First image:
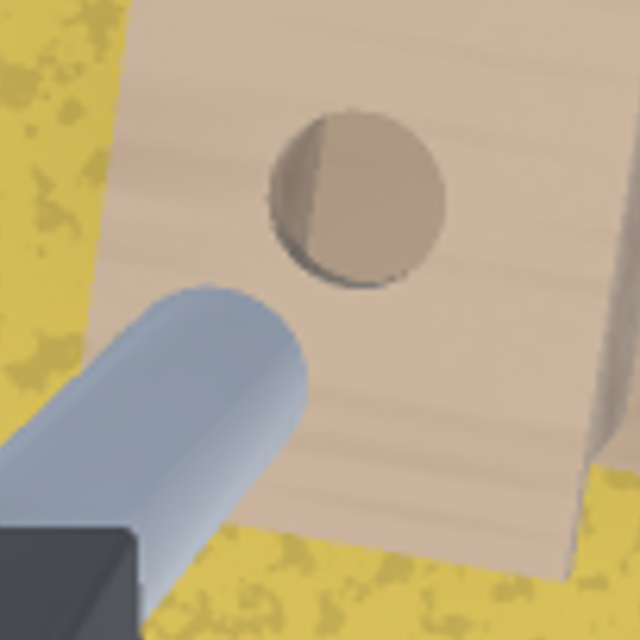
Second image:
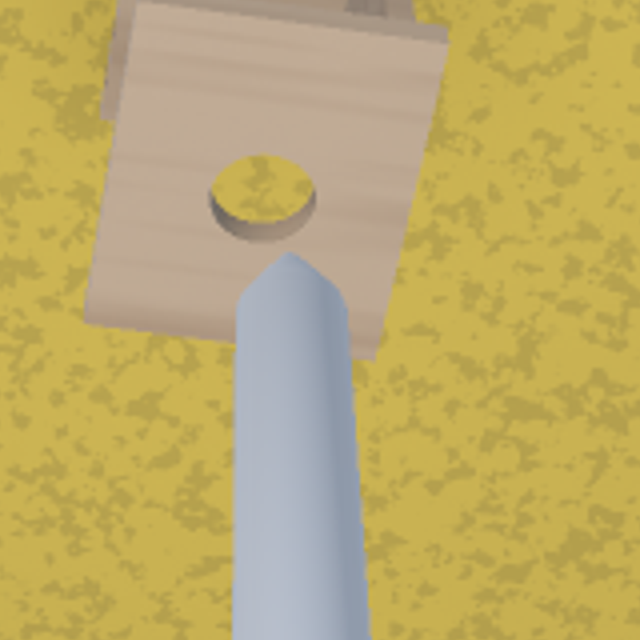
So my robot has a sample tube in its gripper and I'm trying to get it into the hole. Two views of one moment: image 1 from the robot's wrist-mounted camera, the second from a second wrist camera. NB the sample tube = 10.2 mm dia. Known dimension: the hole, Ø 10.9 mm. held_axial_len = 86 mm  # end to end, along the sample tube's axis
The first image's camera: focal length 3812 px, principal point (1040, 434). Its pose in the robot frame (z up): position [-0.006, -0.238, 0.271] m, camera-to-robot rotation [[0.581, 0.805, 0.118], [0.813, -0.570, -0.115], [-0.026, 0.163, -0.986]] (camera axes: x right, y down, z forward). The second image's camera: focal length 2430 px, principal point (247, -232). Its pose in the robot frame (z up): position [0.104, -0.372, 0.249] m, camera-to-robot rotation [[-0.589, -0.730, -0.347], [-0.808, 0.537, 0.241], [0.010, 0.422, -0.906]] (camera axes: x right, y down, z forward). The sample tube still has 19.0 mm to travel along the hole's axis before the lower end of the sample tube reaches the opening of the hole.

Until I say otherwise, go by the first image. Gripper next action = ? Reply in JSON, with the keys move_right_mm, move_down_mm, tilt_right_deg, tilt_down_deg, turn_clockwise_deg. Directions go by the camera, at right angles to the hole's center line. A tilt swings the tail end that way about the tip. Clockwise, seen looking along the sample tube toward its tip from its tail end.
{"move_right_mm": 2.3, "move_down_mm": -5.8, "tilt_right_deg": -1, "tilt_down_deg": -6, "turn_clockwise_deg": 0}
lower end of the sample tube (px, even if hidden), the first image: (250, 338)
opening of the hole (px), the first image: (357, 200)
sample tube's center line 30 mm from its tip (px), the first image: (116, 485)
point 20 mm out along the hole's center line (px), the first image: (283, 237)
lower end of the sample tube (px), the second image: (289, 264)
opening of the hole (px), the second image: (262, 199)
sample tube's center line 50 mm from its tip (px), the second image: (300, 613)
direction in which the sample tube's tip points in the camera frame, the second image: [0.00, -0.33, 0.94]
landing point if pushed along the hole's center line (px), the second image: (285, 150)
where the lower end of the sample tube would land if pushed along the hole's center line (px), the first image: (322, 295)
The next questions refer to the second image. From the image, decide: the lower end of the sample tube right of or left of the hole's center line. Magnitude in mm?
right, 2 mm
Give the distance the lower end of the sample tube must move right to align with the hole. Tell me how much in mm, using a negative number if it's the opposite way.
-2
